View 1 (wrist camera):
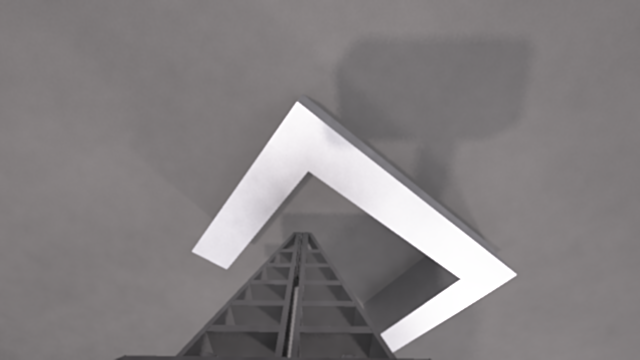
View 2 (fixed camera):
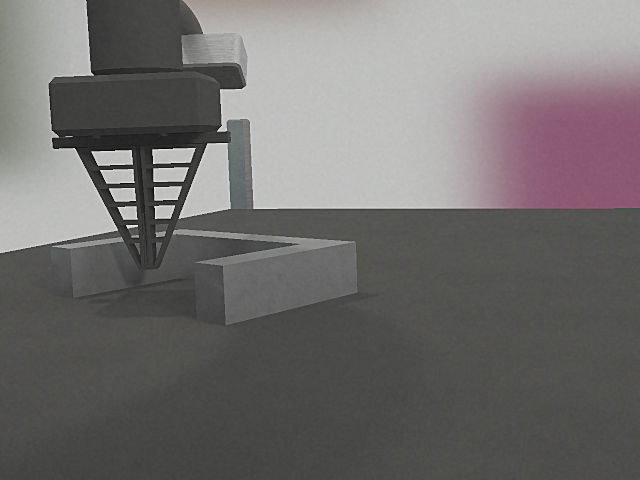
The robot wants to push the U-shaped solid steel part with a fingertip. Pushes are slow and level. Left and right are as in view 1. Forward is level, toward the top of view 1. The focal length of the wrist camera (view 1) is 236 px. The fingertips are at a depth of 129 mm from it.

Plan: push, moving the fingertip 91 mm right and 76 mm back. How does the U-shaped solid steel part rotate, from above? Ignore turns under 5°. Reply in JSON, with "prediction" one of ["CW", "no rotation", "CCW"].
{"prediction": "CCW"}
